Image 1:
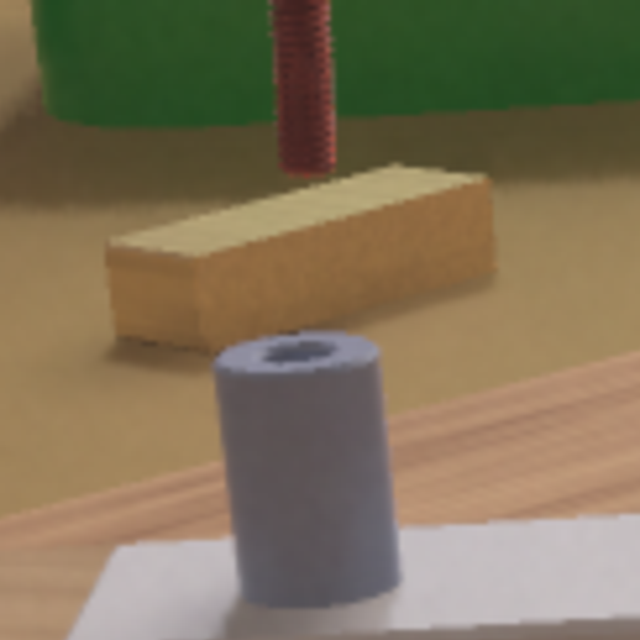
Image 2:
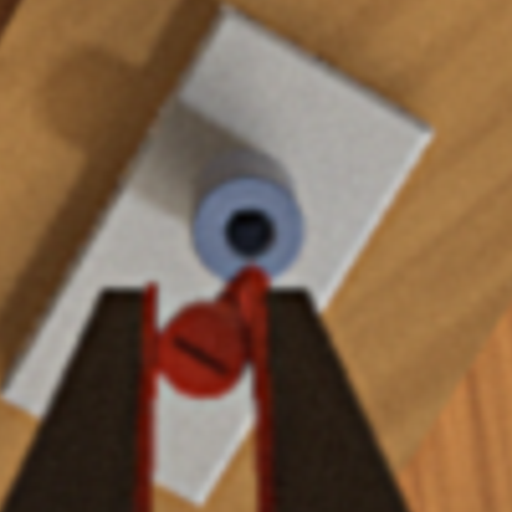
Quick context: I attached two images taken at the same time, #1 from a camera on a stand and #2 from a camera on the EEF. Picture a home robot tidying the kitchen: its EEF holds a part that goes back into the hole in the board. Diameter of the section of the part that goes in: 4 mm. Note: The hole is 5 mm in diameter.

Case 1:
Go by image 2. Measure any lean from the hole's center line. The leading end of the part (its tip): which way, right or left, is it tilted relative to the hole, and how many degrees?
Right, 10.7°
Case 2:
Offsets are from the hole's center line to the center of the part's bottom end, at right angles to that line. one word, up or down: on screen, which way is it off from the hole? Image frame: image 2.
down
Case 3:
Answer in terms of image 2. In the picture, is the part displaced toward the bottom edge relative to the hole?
Yes
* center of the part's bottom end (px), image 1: [307, 167]
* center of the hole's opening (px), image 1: [295, 352]
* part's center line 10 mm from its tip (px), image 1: [300, 20]
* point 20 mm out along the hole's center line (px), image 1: [262, 52]
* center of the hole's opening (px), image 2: [248, 232]
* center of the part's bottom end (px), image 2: [251, 284]
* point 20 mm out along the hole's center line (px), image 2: [253, 279]
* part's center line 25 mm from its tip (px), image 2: [201, 354]
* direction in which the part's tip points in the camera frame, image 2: [0.19, -0.21, 0.96]
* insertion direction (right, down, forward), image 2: [0.00, -0.23, 0.97]
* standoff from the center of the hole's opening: 12 mm
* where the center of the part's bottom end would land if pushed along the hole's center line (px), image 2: [248, 255]
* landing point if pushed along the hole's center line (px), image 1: [326, 346]
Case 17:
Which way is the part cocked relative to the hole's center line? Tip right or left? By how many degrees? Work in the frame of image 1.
left, 3.3 degrees
